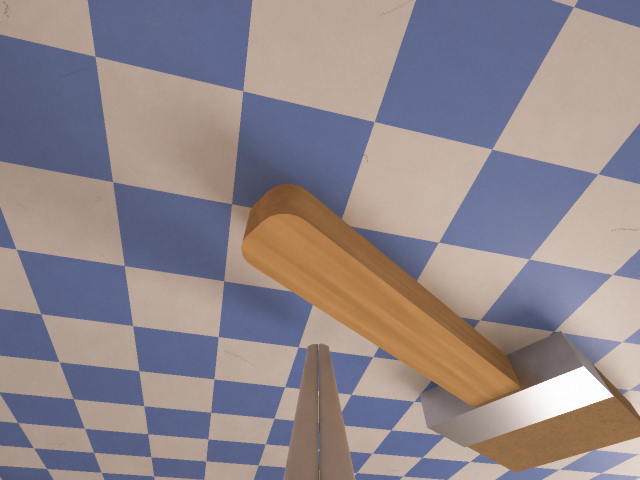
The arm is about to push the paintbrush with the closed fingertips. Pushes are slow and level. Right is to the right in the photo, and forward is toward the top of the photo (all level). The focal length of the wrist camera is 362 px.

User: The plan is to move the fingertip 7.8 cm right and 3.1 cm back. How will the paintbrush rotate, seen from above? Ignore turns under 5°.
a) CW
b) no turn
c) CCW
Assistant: b

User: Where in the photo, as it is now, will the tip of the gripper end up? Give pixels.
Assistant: [529, 398]
